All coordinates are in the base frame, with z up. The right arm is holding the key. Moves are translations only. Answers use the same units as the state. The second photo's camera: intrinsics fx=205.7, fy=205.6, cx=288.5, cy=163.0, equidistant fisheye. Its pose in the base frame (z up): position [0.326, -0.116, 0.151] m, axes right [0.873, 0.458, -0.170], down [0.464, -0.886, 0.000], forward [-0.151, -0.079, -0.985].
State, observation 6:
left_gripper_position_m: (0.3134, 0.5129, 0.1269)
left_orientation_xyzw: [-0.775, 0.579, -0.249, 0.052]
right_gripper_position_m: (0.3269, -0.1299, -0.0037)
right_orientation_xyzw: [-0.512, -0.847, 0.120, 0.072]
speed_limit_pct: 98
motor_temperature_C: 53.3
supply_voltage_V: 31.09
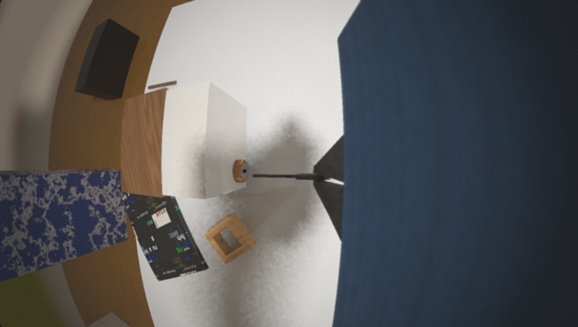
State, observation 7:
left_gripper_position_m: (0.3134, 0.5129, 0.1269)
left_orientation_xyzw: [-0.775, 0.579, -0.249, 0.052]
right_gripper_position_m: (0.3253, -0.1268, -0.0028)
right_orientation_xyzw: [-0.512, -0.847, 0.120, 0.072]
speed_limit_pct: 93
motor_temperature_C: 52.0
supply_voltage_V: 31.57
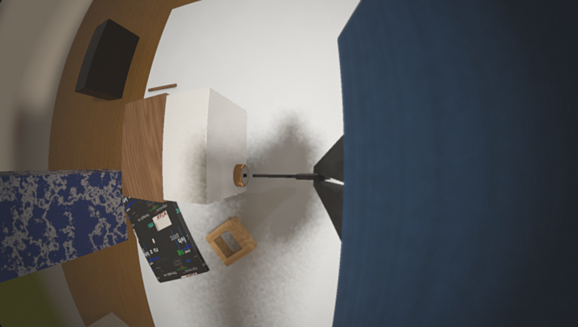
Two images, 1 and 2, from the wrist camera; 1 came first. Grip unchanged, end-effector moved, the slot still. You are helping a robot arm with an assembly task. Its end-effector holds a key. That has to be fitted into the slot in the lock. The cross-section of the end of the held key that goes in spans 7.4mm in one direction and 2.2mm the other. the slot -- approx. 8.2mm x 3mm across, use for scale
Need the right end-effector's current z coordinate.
-0.0028
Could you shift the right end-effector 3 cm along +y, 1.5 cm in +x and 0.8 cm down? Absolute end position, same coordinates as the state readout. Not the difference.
(0.3403, -0.0968, -0.0108)
